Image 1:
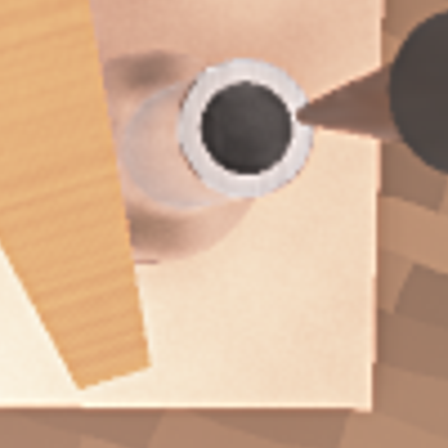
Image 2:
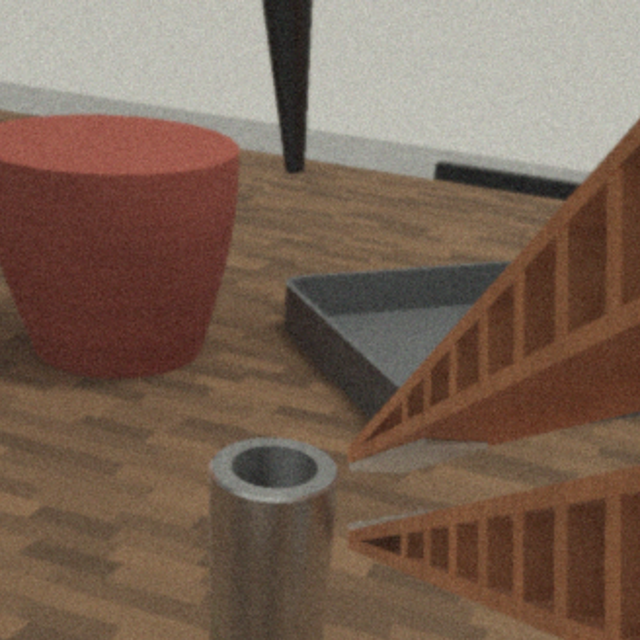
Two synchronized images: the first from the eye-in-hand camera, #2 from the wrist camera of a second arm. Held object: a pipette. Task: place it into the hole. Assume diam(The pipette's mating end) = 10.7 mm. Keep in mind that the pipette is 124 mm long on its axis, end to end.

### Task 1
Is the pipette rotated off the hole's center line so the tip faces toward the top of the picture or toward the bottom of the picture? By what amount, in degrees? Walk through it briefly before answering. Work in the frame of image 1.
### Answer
Tip at (304, 115)
30 mm back along its center line: (402, 101)
If it were straight, that would be at (371, 95)
The difference has a component of 5.8 px toward the bottom of the picture
At about 10.6 px/mm, that's 5.8 / 10.6 = 0.5 mm
Its rear end leans asin(0.5 / 30) = 1° that way, so its tip points toward the top of the picture
Answer: 1° up
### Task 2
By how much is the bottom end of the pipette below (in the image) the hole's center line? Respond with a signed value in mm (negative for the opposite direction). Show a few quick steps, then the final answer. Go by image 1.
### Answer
Tip at (304, 115), hole at (246, 128)
Gap along the axis ≈ 36.4 mm
Pushed straight in, it lands at (240, 134)
Its miss has a component of 6.5 px toward the bottom of the picture
Scale that way ≈ 8.25 px/mm
Offset = 6.5 / 8.25 = 0.8 mm
Answer: 0.8
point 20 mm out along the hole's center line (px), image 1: (280, 117)
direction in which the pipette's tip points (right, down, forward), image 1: [-0.41, -0.02, 0.91]
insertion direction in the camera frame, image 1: [-0.32, 0.00, 0.95]
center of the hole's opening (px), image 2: (274, 466)
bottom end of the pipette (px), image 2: (295, 171)
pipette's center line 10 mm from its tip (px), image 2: (290, 69)
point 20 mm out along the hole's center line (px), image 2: (281, 318)
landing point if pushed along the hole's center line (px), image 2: (280, 464)
